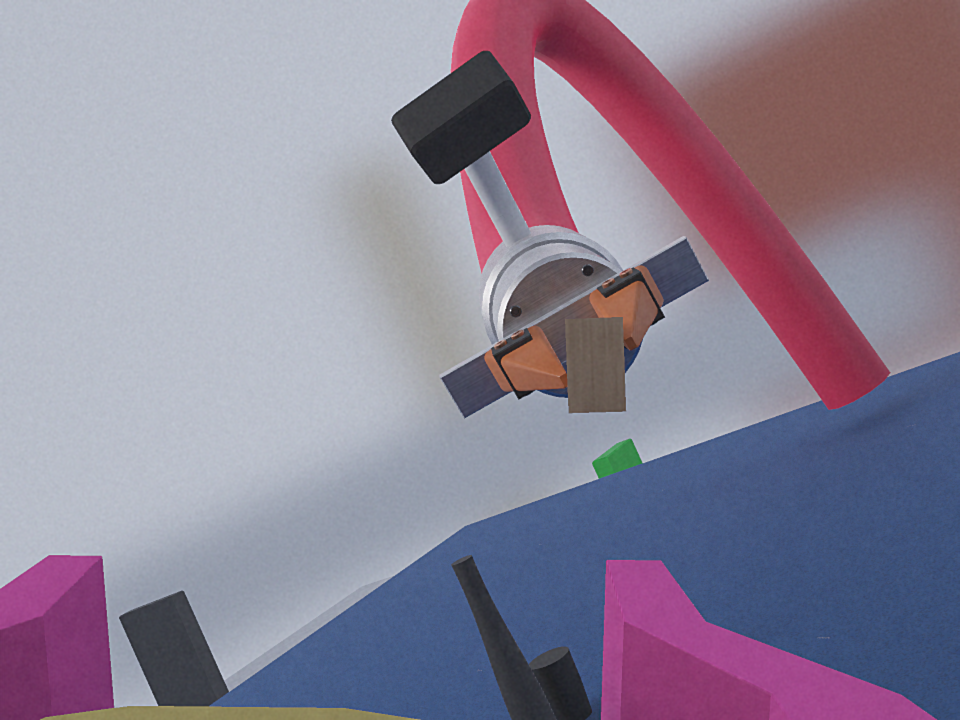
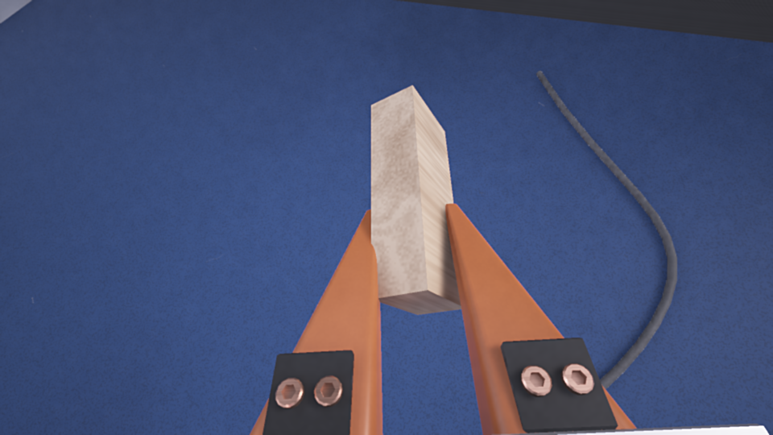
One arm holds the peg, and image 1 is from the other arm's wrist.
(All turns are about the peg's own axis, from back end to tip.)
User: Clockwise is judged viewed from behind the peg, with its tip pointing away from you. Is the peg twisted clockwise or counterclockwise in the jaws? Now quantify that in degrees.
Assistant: Counterclockwise, 27°
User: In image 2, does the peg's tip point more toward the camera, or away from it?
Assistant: Away
